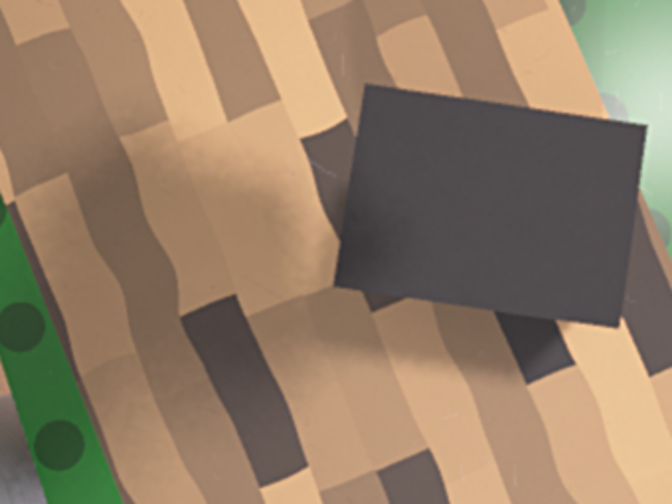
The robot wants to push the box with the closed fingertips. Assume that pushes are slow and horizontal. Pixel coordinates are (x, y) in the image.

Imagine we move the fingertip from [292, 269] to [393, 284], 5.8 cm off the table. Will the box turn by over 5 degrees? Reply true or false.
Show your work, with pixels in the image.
In the image, it goes mostly right.
The center of mass is at [491, 218]. Projected to the push's height, it's at [491, 212].
The push's line passes below the center of mass.
Pushing right, below the center of mass, turns it counterclockwise.
Answer: true
